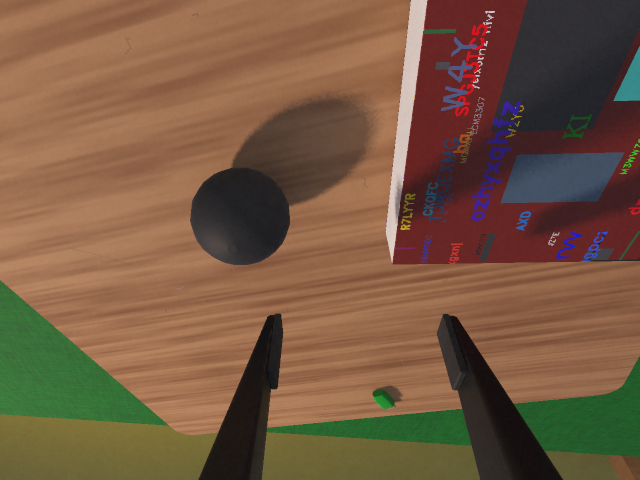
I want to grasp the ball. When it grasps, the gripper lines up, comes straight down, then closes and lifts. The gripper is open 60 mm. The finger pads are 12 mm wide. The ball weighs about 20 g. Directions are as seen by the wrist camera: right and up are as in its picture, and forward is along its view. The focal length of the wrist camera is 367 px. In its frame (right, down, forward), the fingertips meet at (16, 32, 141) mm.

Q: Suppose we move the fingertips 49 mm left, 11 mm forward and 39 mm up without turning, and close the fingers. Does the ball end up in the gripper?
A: Yes.

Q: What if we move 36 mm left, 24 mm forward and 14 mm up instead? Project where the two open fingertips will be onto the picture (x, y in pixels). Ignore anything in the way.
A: (206, 280) and (340, 280)

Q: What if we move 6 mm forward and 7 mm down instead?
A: (283, 337) and (434, 337)

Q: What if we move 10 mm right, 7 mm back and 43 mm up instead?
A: (308, 208) and (474, 208)
